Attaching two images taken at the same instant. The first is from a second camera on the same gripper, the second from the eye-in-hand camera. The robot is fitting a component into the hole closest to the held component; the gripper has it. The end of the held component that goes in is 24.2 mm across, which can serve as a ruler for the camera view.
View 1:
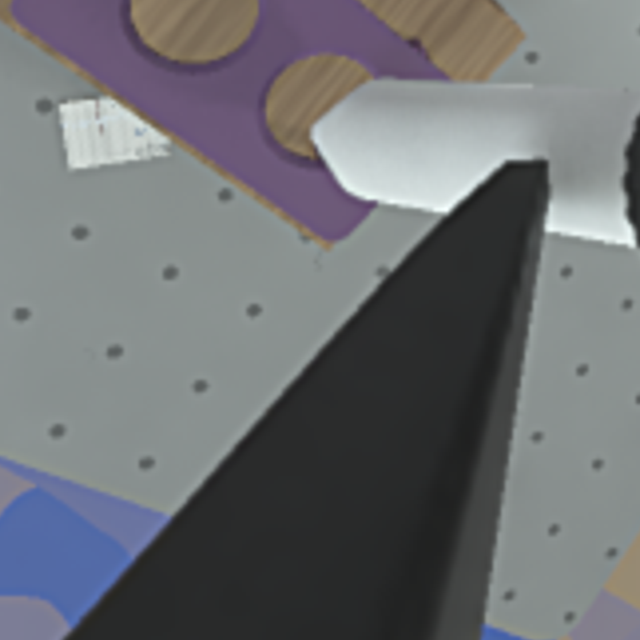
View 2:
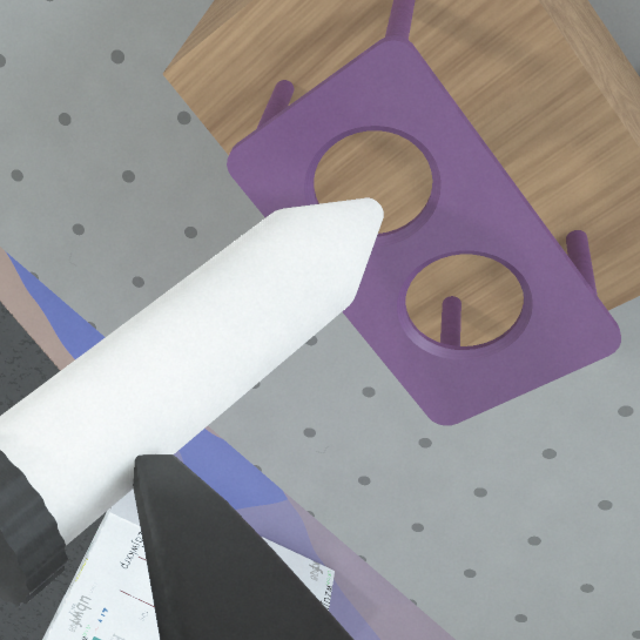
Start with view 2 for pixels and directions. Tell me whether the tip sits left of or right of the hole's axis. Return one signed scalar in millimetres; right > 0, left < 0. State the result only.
1
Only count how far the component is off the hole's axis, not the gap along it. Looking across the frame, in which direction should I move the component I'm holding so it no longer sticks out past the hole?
To the left.
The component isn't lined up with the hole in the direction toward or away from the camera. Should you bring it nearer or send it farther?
Farther
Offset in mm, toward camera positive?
1 mm
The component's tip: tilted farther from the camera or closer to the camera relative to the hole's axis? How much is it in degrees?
Closer, 12 degrees
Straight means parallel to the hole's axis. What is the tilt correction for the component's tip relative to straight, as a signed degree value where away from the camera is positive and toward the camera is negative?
+12°
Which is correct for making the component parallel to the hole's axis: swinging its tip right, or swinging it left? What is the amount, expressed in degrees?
Left, 29 degrees
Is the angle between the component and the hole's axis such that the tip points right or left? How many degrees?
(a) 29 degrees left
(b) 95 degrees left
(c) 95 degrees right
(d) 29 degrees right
d
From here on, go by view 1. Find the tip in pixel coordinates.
[324, 132]
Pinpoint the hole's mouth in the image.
[324, 110]
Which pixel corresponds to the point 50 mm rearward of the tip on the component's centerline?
[469, 148]
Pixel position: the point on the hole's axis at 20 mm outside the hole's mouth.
[330, 141]
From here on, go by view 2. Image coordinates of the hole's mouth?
[371, 188]
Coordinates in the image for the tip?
[371, 210]
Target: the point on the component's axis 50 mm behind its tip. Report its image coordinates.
[214, 335]
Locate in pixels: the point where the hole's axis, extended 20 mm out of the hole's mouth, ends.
[363, 229]
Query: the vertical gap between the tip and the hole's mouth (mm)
12 mm
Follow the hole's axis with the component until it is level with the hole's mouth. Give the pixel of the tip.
[375, 186]
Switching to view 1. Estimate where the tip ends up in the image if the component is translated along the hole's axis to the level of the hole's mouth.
[320, 113]
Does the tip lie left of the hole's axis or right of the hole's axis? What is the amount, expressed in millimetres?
Left, 1 mm
